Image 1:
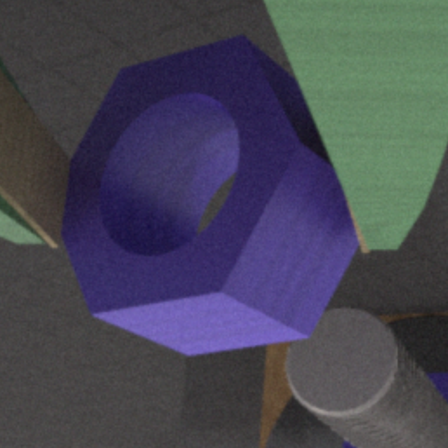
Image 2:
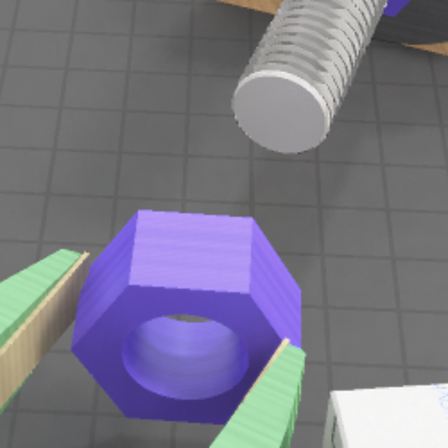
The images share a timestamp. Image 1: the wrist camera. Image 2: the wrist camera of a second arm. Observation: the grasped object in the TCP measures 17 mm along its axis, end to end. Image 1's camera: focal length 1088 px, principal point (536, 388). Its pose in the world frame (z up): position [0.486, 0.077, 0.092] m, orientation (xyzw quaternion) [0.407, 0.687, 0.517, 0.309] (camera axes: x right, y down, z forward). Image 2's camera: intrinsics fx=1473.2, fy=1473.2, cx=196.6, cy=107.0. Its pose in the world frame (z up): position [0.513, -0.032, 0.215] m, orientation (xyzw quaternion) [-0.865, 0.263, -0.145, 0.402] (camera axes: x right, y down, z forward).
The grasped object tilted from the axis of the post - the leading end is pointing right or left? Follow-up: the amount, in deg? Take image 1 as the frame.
Right, 16°
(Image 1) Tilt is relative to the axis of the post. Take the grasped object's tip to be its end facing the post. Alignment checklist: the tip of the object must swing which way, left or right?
left
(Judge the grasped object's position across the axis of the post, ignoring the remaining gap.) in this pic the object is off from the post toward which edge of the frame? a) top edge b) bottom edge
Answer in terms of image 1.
a
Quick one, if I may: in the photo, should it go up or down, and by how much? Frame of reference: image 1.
Down, 4.0 mm
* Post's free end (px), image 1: (340, 359)
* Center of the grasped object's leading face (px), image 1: (258, 229)
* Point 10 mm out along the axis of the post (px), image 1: (321, 340)
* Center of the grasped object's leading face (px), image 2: (191, 281)
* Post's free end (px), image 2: (279, 115)
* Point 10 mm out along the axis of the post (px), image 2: (263, 147)
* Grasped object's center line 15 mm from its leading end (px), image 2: (186, 348)
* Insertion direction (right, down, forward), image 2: [0.33, -0.59, 0.74]
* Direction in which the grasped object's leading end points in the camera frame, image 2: [0.06, -0.63, 0.77]
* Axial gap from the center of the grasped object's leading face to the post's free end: 43.1 mm
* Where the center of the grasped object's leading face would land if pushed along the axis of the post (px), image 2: (268, 128)
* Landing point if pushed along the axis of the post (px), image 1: (352, 335)
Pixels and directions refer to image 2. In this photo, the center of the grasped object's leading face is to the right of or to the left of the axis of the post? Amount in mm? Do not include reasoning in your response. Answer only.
Left, 0.7 mm
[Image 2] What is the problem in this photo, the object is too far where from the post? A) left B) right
A
